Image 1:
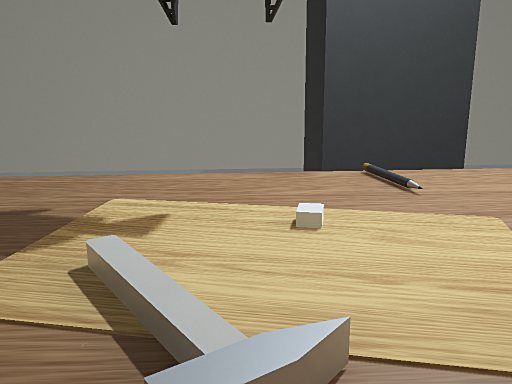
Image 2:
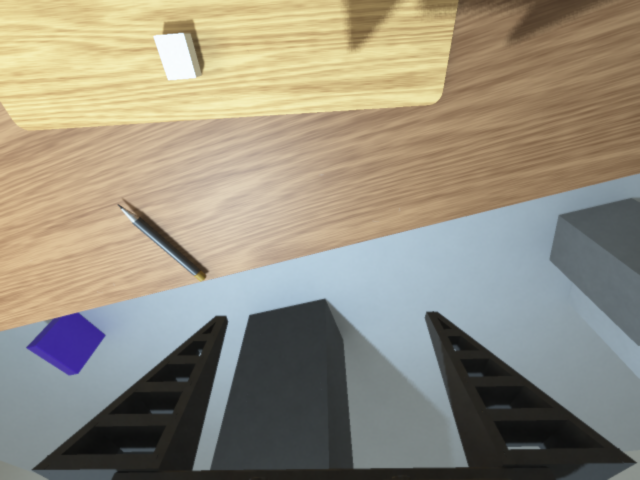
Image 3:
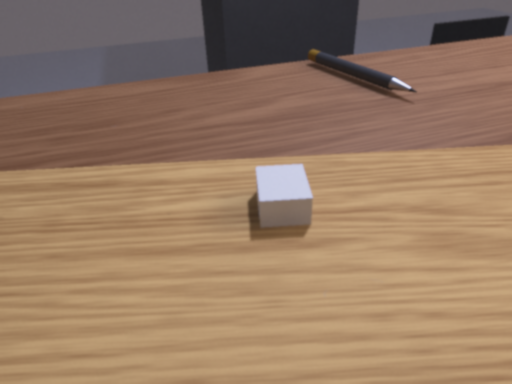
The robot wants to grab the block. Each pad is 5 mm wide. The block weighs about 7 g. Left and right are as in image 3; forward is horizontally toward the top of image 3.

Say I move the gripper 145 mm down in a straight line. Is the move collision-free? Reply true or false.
true
